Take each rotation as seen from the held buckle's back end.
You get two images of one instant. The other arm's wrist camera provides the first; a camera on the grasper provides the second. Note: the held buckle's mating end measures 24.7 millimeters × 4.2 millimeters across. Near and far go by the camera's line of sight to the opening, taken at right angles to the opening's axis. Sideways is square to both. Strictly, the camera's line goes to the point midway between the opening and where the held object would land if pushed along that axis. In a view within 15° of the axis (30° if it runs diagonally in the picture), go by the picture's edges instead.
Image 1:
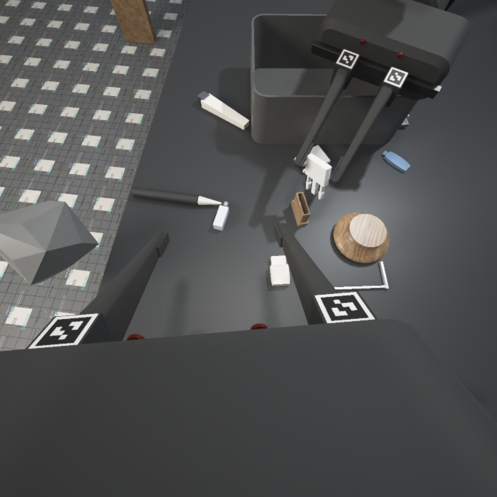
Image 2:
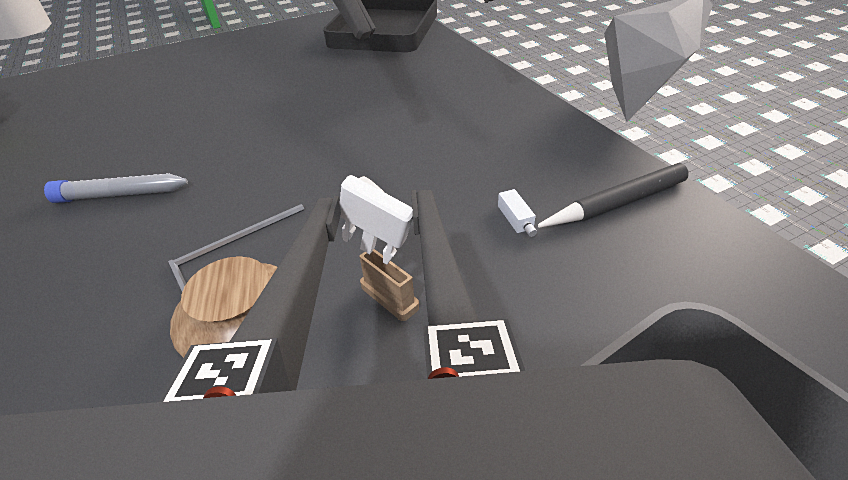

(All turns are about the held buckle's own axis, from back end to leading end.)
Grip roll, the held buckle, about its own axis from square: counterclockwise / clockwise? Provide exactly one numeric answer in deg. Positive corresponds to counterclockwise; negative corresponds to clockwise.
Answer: -31
